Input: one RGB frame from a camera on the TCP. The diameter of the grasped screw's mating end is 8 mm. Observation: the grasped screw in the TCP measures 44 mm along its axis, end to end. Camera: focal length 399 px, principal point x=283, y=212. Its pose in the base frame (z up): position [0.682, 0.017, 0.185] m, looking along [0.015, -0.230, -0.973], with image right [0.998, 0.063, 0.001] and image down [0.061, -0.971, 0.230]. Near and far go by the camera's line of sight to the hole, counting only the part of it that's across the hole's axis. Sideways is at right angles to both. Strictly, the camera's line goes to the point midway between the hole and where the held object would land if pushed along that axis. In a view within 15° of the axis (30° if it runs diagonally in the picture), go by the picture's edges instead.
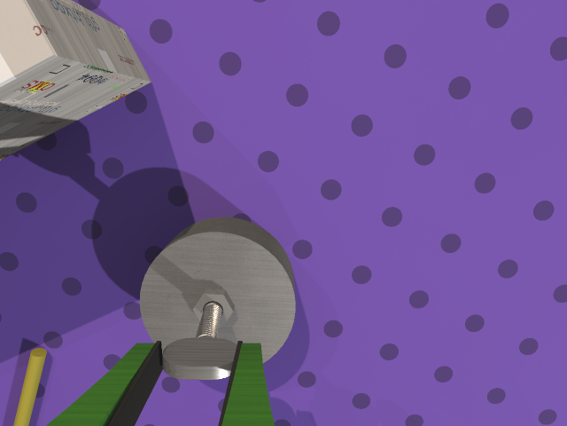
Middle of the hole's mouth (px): x=213, y=310
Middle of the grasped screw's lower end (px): x=212, y=311
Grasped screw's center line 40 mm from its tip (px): x=200, y=365
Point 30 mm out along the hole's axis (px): x=198, y=350
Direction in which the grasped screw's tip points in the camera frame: [-0.07, -0.19, 0.98]
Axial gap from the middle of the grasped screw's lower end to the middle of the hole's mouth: 0.04 cm
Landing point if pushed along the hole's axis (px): x=213, y=310
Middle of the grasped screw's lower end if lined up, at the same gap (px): x=212, y=311
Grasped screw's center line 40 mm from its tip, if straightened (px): x=191, y=369
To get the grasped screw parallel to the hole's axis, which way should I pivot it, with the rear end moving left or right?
Left
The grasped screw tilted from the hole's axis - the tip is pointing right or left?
Left
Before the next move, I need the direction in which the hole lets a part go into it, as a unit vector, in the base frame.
[0.00, 0.00, -1.00]
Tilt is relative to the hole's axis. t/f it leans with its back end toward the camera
true
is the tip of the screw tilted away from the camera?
yes
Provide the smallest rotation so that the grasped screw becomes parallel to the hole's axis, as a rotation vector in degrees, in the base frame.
[2, -4, 0]
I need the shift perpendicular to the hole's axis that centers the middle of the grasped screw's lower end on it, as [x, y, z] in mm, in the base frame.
[0.0, 0.1, 0.0]
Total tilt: 4 deg
